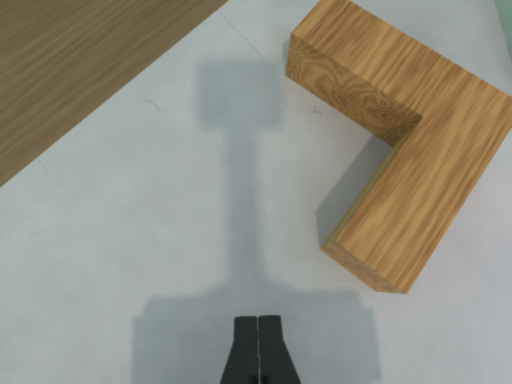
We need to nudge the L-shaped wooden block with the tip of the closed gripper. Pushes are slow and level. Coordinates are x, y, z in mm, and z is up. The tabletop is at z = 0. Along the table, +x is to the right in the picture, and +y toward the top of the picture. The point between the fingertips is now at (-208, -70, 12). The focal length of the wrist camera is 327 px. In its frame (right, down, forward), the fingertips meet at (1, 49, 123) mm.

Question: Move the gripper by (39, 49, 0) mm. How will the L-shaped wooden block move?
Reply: It slides along with almost no turn.

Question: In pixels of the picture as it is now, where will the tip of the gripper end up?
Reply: (353, 197)

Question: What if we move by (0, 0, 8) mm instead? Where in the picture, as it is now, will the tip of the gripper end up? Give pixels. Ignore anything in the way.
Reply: (257, 325)

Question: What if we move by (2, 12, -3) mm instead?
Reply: (263, 288)
